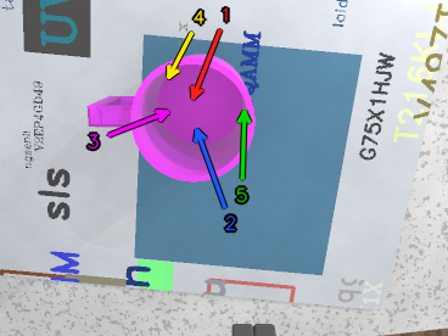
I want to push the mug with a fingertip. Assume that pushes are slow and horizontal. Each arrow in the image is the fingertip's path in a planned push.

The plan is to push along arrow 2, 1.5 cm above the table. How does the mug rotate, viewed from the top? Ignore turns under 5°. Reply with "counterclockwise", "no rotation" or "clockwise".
no rotation
